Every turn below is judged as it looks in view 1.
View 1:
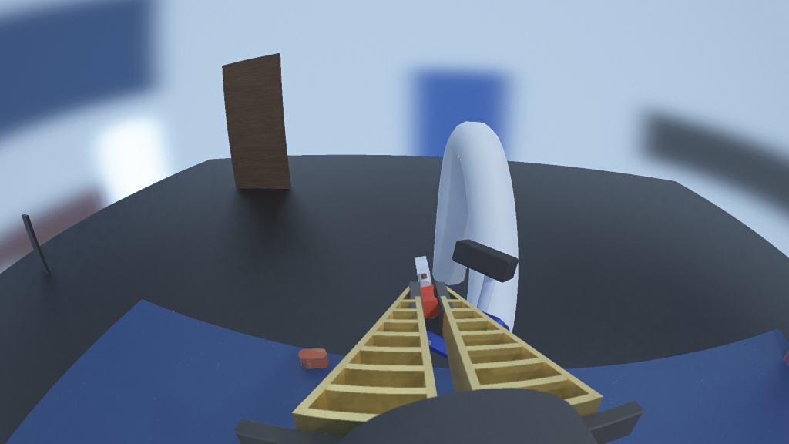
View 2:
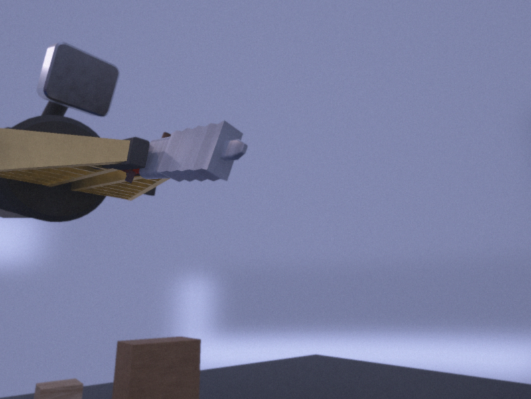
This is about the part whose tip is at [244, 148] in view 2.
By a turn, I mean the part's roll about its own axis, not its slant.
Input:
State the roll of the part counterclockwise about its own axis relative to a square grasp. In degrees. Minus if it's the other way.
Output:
12
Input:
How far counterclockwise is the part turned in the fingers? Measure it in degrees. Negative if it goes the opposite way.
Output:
12
